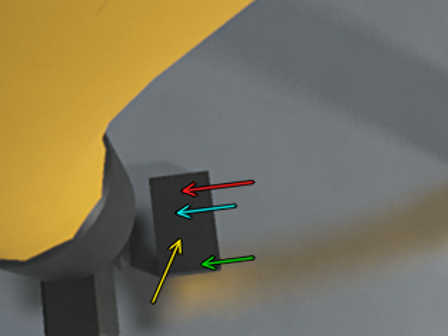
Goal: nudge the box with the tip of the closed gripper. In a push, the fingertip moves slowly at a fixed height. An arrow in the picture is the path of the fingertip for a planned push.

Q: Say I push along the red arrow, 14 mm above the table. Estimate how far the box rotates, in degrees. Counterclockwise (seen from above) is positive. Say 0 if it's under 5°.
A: 31
